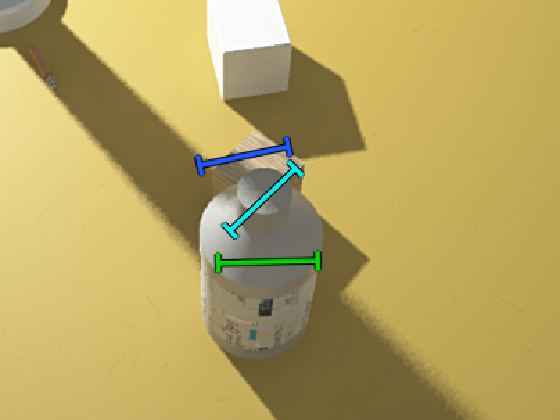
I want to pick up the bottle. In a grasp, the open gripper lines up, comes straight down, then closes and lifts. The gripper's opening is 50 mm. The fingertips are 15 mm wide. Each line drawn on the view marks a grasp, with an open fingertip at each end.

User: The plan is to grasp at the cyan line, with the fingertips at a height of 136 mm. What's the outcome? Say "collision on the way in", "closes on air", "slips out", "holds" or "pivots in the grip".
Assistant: holds
